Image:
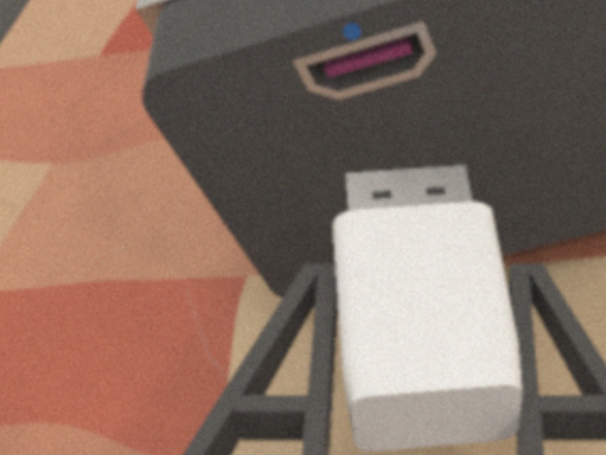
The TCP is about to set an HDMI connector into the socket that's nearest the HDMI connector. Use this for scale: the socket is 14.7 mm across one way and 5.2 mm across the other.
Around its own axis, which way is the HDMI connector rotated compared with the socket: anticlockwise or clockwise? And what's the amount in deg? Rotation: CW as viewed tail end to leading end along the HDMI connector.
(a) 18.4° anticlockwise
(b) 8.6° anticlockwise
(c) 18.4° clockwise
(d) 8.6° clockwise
c

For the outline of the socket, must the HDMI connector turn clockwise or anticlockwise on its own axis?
anticlockwise

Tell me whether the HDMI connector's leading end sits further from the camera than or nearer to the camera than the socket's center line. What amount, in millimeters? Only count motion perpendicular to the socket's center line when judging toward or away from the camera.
4.7 mm further

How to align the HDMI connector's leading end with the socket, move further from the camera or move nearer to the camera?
nearer

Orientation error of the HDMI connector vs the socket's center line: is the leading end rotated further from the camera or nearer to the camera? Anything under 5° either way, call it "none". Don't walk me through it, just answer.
none

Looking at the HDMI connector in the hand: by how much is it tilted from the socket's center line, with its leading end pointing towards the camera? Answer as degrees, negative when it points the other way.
-1.3
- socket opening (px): [368, 64]
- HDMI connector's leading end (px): [405, 182]
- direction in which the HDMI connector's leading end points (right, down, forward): [-0.10, -0.77, 0.63]
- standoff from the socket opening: 16.1 mm
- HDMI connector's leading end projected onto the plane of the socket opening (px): [403, 94]
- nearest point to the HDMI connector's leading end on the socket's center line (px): [367, 153]
